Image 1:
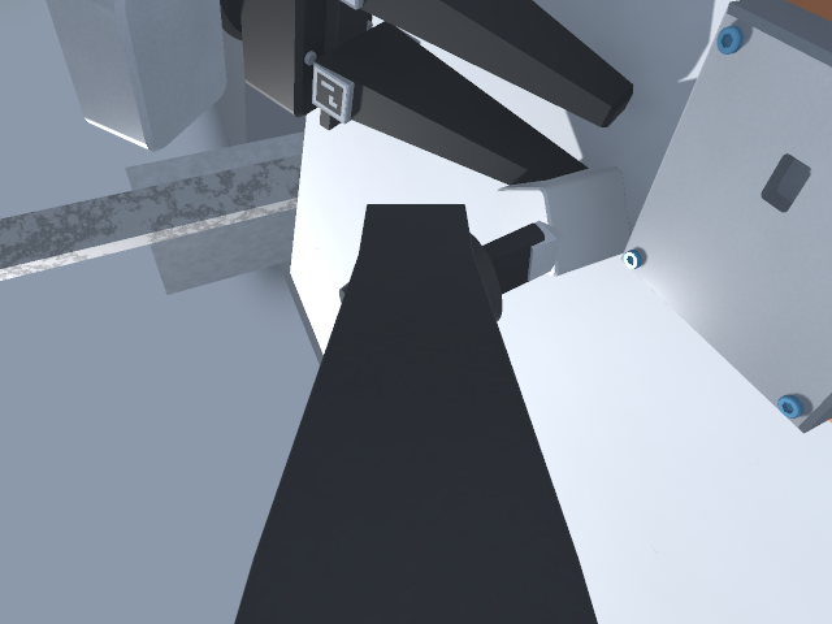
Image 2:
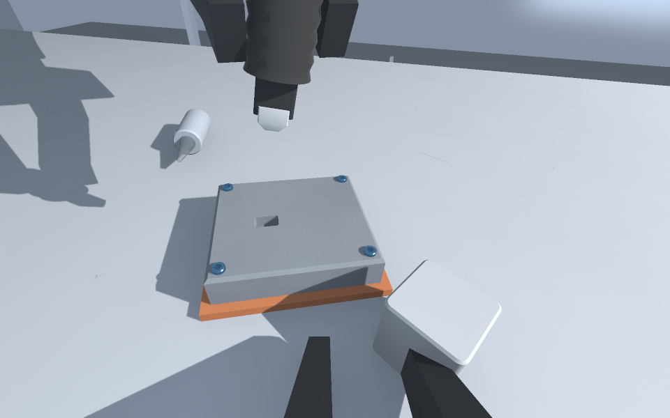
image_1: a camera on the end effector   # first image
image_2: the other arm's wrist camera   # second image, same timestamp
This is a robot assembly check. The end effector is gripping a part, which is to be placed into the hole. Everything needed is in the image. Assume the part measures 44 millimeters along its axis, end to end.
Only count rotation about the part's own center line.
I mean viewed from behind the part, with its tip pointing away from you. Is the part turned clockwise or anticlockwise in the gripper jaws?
Clockwise

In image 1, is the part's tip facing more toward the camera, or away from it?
Away

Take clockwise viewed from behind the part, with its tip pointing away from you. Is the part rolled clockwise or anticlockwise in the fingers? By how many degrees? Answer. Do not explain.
Clockwise, 11°
